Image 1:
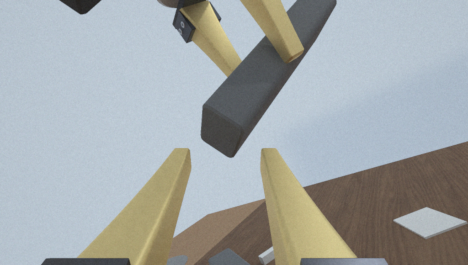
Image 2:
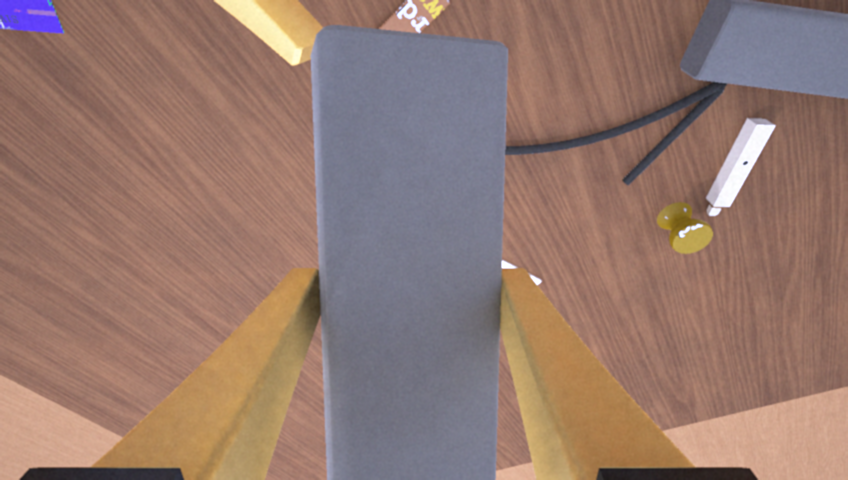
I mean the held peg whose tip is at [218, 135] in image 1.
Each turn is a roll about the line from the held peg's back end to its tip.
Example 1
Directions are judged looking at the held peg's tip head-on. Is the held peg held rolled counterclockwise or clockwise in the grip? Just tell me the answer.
Counterclockwise
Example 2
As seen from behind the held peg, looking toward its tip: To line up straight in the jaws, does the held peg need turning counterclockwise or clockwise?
Counterclockwise
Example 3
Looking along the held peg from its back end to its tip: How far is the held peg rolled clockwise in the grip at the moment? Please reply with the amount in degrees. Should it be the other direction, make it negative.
18
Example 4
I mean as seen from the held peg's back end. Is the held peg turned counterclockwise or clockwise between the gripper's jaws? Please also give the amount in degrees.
Clockwise, 18 deg
